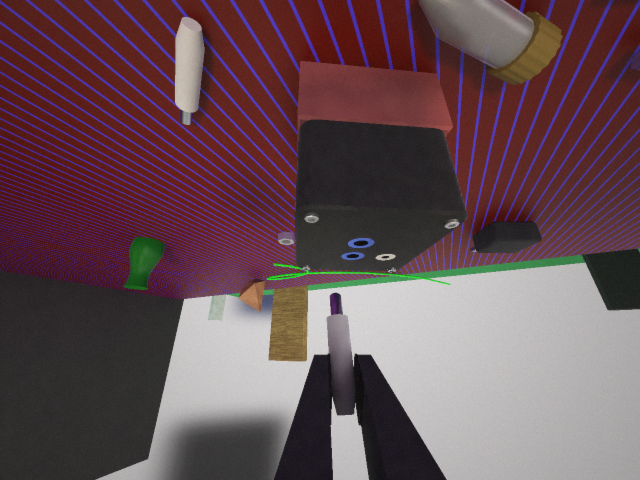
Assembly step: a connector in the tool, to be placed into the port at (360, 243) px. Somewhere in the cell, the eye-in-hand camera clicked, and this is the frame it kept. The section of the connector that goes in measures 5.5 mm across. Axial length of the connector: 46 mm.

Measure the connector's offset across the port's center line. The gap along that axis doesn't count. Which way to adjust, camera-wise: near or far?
Near.
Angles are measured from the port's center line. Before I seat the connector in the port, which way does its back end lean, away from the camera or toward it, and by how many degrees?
Toward the camera, by 11 degrees.
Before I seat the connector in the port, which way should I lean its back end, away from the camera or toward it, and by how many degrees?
Away from the camera, by 11 degrees.
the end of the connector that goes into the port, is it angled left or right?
left
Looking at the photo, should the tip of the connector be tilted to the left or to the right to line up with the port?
To the right.
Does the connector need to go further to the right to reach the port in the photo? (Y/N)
Y
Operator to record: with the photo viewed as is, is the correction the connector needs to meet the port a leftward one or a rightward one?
Rightward
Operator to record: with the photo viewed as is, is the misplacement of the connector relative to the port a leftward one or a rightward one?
Leftward
